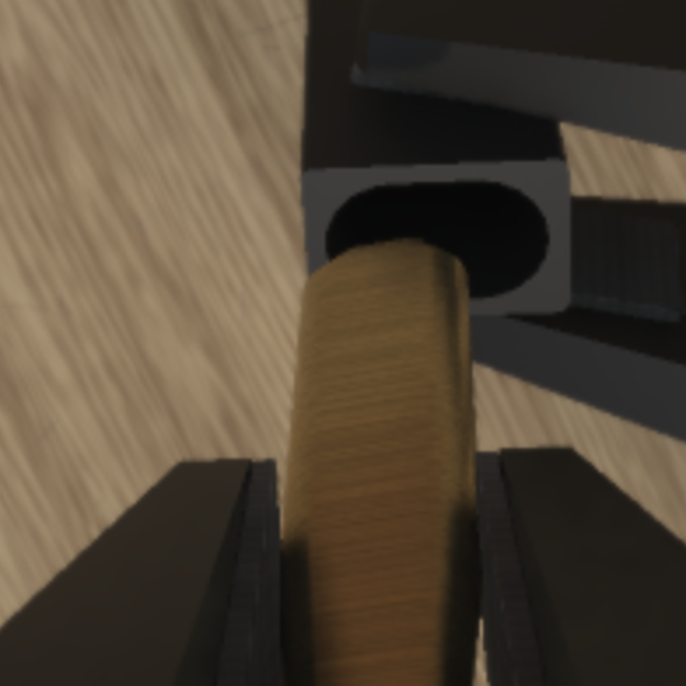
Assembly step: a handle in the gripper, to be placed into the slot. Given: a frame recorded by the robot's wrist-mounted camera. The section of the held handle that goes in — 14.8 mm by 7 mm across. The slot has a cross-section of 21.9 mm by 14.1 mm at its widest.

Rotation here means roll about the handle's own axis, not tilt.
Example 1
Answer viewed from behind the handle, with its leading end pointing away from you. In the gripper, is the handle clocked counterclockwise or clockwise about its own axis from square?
counterclockwise
